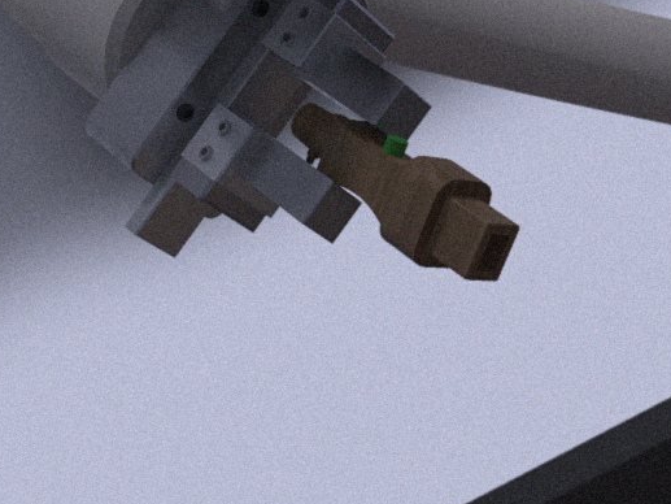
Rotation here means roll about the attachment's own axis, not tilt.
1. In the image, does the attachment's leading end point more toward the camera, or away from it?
toward
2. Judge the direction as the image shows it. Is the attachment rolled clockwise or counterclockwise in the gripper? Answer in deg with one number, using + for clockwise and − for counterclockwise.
-21.3
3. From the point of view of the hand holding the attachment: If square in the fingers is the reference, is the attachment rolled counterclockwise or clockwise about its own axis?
clockwise
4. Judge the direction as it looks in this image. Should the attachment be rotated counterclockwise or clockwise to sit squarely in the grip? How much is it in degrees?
clockwise, 21.3 deg
